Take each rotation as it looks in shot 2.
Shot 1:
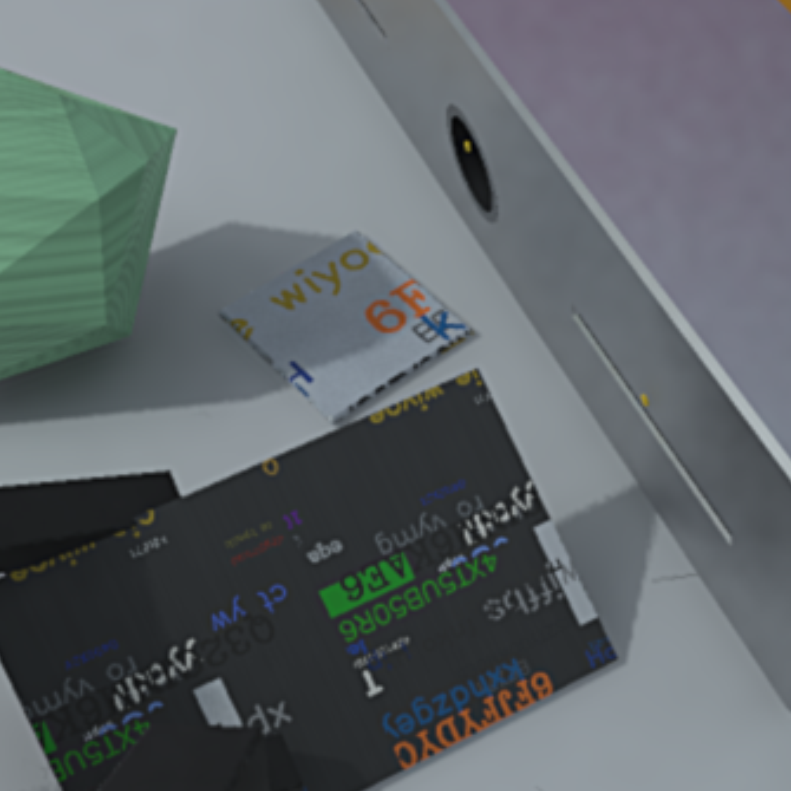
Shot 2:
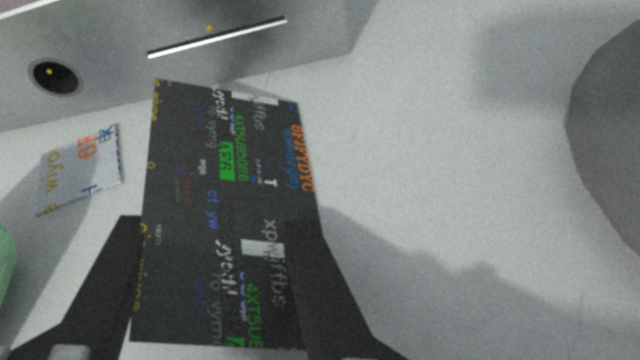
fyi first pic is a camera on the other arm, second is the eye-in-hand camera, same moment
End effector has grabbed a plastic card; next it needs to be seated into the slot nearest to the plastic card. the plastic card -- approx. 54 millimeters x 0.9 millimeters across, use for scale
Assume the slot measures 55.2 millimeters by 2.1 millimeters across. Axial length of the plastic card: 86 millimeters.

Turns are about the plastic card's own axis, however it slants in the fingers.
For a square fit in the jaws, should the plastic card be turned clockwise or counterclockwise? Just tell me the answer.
counterclockwise
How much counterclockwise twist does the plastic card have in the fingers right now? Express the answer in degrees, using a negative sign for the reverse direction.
-15
